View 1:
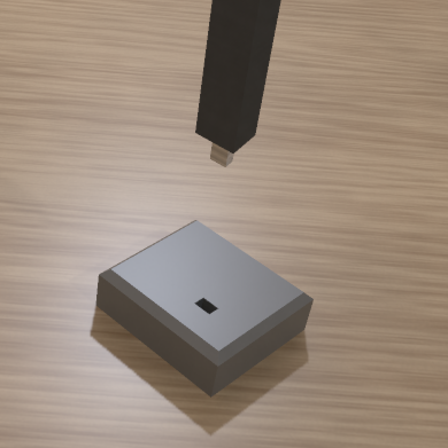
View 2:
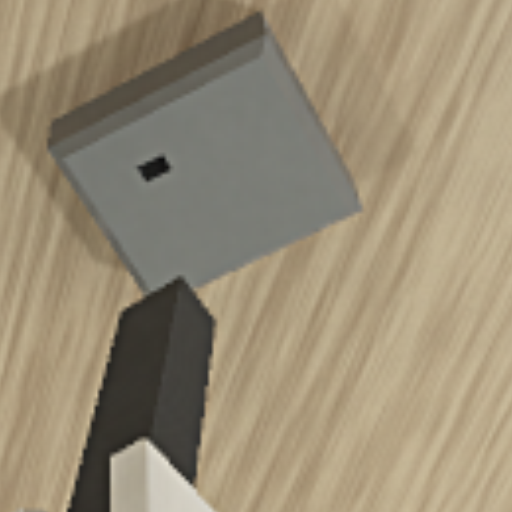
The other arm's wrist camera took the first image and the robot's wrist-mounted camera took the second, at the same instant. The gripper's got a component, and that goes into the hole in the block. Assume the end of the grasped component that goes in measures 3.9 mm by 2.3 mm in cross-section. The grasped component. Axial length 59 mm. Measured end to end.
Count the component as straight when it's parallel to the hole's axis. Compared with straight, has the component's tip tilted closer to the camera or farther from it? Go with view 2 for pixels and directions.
Farther from the camera.
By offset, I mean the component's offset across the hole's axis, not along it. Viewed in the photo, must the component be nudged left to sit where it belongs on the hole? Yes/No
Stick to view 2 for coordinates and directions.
Yes
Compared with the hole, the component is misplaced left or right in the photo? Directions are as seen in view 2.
Right
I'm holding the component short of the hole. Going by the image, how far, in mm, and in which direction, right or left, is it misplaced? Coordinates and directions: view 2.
2 mm, right
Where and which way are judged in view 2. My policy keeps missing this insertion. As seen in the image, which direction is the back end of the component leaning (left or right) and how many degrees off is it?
Left, 6 degrees
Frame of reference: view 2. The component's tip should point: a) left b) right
a
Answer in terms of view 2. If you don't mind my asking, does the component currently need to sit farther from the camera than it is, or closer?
farther
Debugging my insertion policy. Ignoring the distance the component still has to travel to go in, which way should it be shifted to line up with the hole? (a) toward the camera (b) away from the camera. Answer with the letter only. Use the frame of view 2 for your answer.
b
